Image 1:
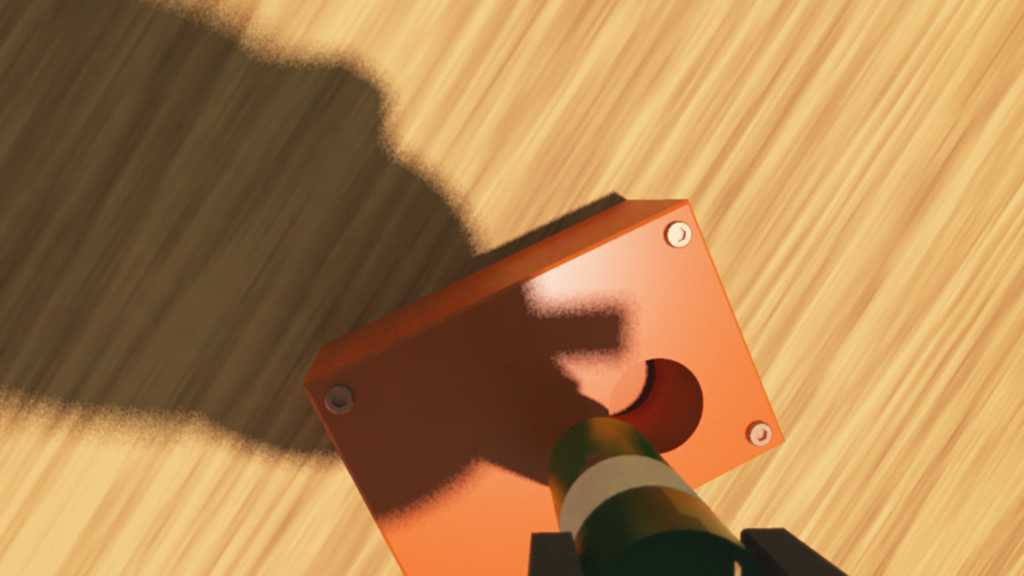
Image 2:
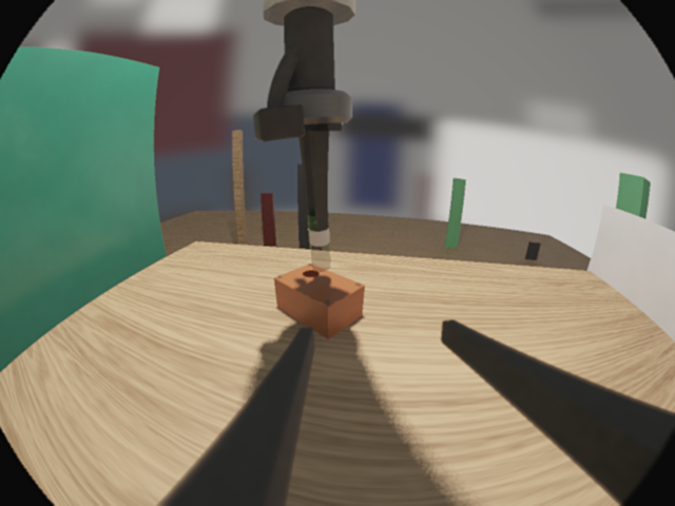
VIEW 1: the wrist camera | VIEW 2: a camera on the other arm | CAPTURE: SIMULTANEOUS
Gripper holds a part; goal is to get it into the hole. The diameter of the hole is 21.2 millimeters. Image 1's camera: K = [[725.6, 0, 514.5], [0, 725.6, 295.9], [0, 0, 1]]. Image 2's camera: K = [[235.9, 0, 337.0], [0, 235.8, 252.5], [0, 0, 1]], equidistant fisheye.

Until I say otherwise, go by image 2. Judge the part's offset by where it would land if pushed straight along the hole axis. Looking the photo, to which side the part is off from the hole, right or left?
Right
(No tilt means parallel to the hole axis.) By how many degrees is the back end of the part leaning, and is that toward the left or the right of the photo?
3°, toward the left.
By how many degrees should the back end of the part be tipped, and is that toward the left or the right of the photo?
3°, toward the right.
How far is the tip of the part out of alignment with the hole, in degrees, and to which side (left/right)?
3 degrees, right
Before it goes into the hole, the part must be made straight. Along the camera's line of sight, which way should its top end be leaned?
Away from the camera
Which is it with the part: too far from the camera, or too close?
Too close to the camera, 13 mm.
